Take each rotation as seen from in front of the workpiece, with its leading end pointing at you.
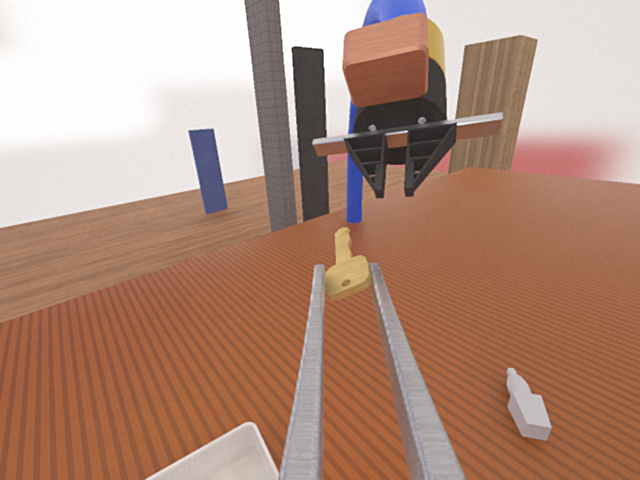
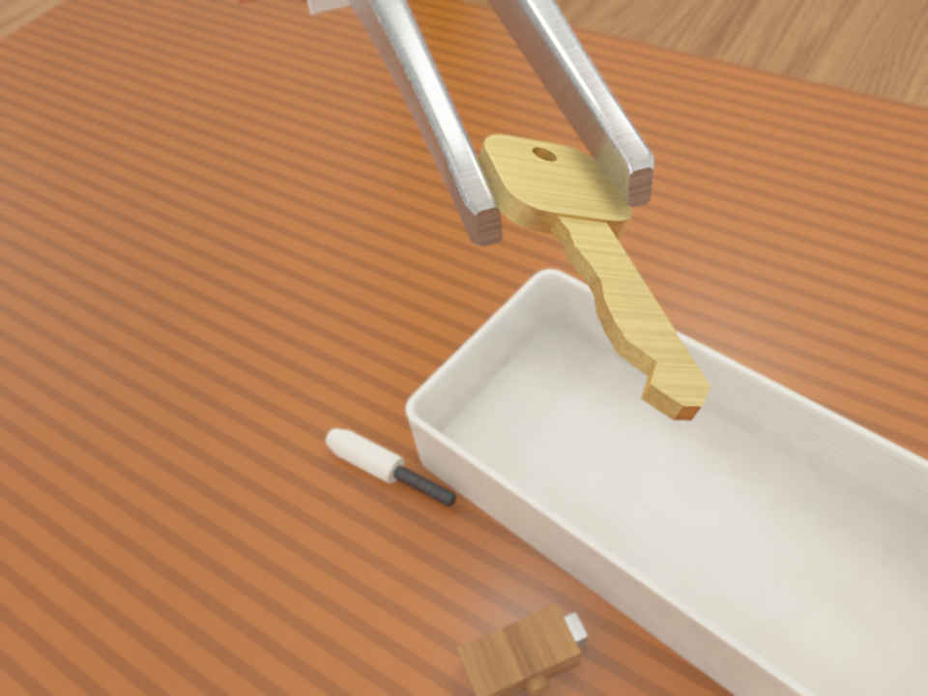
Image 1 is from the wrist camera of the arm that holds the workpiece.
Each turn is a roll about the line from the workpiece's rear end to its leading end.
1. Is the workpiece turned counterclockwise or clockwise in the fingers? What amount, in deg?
Clockwise, 26°
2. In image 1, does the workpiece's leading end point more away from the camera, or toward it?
Away
